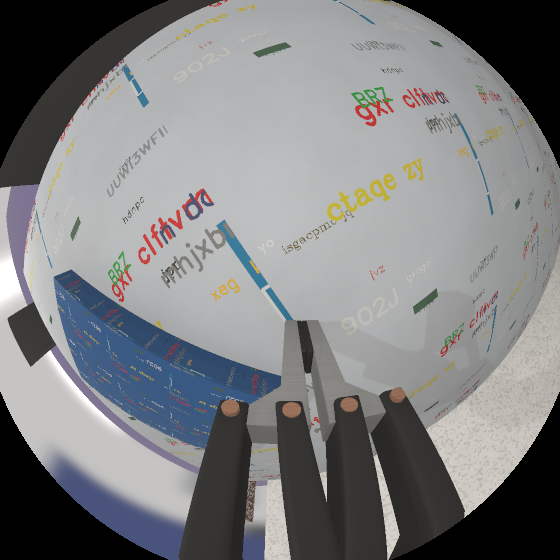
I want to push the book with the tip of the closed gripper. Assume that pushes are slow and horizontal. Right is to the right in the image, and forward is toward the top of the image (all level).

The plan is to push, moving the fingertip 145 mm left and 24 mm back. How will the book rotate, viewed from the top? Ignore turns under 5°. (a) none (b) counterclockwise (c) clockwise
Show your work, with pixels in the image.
The push goes from (301, 331) to (106, 341).
In the image, it goes mostly left.
The center of mass is at (142, 386).
The push's line passes above the center of mass.
Pushing left, above the center of mass, turns it counterclockwise.
Answer: b

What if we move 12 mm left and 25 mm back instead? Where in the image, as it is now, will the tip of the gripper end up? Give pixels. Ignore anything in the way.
(276, 367)

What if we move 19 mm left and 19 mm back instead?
(263, 360)

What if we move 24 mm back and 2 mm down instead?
(298, 364)
